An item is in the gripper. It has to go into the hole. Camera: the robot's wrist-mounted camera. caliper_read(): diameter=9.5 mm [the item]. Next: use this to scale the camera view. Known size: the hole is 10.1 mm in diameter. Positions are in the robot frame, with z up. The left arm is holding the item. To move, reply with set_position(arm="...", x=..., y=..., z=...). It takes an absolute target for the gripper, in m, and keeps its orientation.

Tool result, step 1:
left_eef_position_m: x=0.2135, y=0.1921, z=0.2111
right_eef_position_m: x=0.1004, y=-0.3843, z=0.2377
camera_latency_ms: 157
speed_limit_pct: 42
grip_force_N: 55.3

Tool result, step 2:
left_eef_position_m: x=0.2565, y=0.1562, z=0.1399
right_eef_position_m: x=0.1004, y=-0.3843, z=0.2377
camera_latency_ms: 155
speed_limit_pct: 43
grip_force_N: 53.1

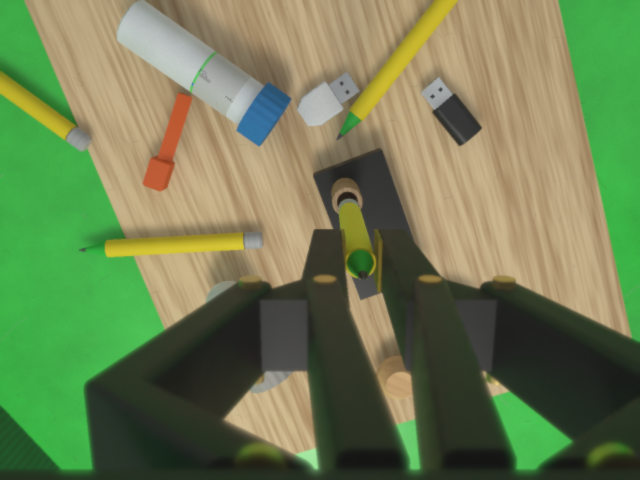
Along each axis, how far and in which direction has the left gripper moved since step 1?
x=0.0430, y=-0.0359, z=-0.0712
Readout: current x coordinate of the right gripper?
0.1004 m
